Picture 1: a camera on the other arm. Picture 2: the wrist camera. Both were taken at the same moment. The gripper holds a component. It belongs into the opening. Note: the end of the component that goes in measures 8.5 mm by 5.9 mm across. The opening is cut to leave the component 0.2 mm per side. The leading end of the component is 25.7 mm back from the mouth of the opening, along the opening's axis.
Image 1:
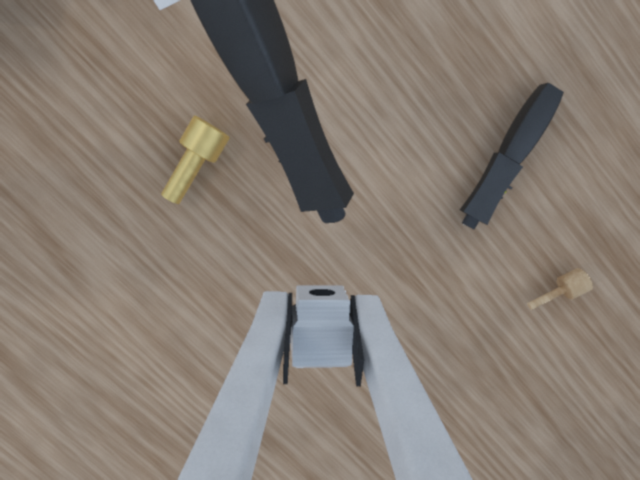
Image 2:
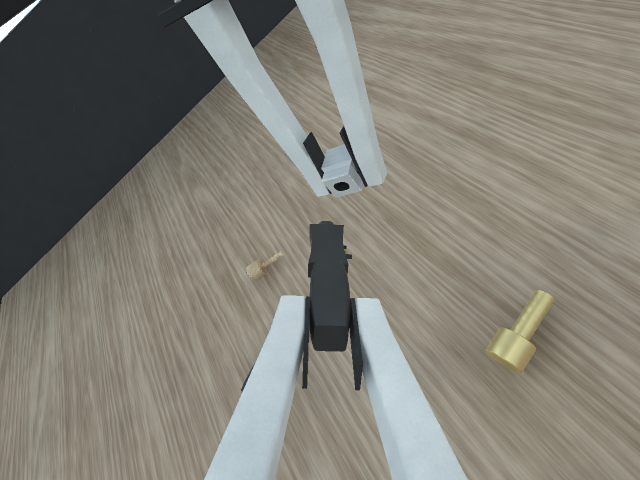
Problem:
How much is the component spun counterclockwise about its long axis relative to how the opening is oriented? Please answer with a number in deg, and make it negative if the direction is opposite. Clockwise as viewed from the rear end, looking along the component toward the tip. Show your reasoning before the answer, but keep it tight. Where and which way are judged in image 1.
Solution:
Across its tip, its midline runs from (323, 218) to (344, 216)
Matched to the opening, that would run from (322, 222) to (345, 212)
So it's rolled about 34° clockwise
Final answer: -34
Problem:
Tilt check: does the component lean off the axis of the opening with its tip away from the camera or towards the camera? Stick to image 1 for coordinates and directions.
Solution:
Away
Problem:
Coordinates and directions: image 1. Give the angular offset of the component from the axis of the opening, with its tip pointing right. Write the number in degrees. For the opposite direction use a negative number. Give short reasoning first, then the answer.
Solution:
Tip at (333, 217)
50 mm back along its center line: (263, 67)
If it were straight, that would be at (341, 48)
The difference has a component of 72.7 px left
At about 3.63 px/mm, that's 72.7 / 3.63 = 20.0 mm
Its rear end leans asin(20.0 / 50) = 24° that way, so its tip points right
Final answer: +24
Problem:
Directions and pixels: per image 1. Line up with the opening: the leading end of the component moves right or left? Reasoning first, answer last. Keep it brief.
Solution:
Tip at (333, 217), opening at (322, 292)
Gap along the axis ≈ 25.7 mm
Pushed straight in, it lands at (330, 293)
Its miss has a component of 8.5 px right
Scale that way ≈ 2.99 px/mm
Offset = 8.5 / 2.99 = 2.8 mm
Final answer: Left
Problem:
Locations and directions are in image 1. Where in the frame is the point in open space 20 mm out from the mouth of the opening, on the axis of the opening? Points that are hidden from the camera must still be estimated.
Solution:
(324, 234)
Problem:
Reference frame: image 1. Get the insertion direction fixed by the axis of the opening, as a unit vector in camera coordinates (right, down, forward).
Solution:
[-0.03, 0.97, 0.26]
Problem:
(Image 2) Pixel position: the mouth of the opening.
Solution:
(341, 186)
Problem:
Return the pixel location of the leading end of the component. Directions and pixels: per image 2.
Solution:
(326, 226)
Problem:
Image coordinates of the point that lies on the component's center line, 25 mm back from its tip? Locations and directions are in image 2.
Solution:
(327, 249)
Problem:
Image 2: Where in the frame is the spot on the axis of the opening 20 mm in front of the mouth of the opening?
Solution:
(333, 216)
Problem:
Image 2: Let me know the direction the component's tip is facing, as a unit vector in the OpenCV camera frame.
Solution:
[0.00, -0.46, 0.89]
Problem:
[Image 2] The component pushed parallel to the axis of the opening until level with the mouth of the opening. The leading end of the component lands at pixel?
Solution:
(336, 187)
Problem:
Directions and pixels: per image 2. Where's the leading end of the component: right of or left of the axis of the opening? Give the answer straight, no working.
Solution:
Left
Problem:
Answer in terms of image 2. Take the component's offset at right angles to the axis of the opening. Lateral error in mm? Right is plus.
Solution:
-2.4 mm
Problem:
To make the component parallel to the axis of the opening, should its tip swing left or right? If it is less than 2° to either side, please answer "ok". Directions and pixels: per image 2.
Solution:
Right
